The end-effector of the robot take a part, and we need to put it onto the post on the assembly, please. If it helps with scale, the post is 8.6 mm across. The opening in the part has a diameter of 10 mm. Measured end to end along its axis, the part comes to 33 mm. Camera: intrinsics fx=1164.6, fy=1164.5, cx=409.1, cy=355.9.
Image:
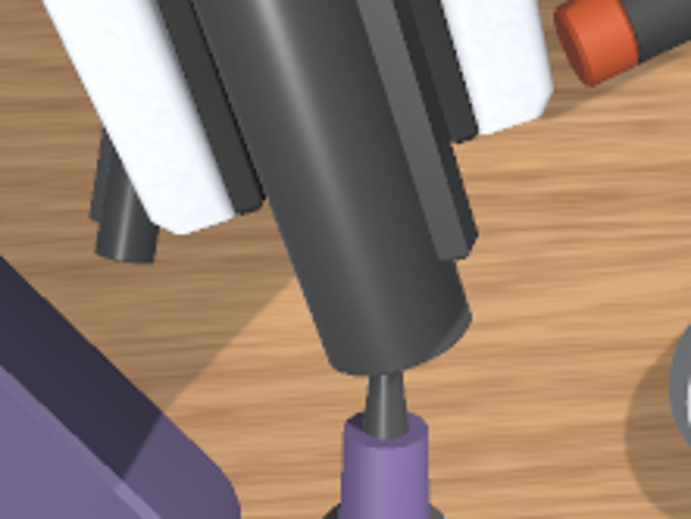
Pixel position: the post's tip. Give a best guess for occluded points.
(386, 358)
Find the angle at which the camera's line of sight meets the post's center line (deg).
65°
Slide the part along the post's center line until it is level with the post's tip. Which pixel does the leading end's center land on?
(399, 383)
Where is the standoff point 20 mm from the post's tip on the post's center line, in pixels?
(388, 136)
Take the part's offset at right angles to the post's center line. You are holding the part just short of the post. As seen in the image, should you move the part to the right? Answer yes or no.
No
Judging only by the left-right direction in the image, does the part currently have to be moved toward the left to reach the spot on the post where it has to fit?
Yes
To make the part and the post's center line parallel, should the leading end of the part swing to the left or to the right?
Left
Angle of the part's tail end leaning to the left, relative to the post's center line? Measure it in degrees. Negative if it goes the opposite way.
+18
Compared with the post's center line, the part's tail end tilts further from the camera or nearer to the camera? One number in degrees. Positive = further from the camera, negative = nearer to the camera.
-1
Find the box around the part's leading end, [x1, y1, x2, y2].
[329, 302, 472, 378]
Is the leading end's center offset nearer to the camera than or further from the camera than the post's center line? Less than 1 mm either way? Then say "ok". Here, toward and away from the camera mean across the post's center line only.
Nearer
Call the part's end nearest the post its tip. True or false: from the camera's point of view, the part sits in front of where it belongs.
True
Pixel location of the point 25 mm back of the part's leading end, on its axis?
(300, 49)
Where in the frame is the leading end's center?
(400, 338)
